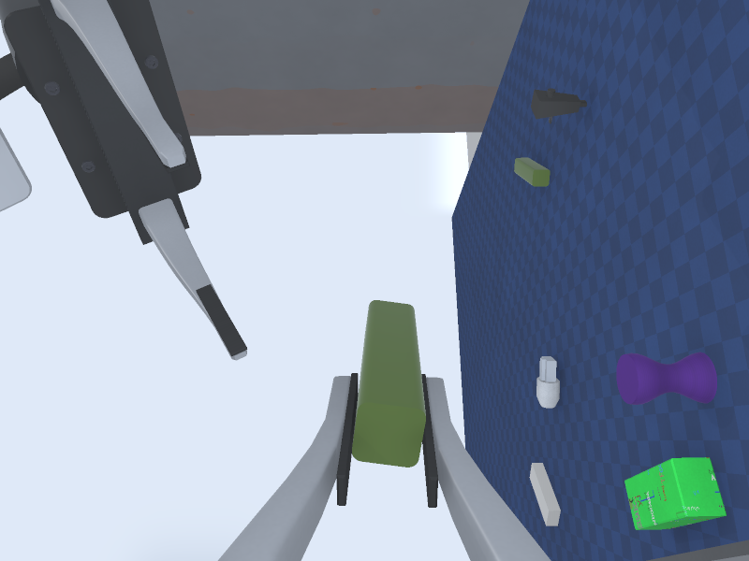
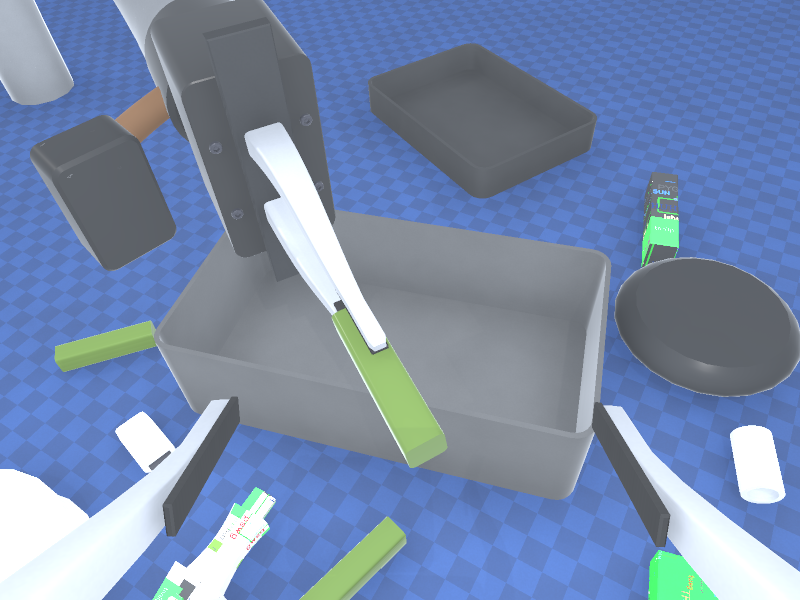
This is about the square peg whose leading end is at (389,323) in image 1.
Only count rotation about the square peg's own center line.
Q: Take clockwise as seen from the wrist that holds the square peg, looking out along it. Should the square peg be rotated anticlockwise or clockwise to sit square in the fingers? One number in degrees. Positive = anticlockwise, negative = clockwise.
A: 7

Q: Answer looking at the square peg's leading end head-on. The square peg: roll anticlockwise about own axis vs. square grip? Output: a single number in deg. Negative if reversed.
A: 7

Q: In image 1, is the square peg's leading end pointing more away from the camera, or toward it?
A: away

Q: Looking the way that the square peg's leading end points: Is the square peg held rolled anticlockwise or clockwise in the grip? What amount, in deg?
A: clockwise, 7°
